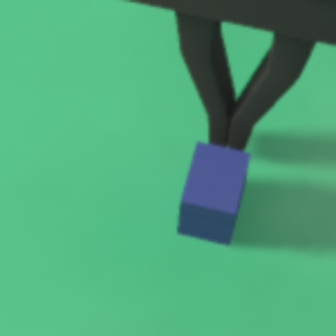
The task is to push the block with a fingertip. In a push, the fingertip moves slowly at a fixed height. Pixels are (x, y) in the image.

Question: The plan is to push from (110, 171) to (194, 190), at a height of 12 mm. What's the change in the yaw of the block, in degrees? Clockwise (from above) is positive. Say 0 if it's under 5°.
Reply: 0
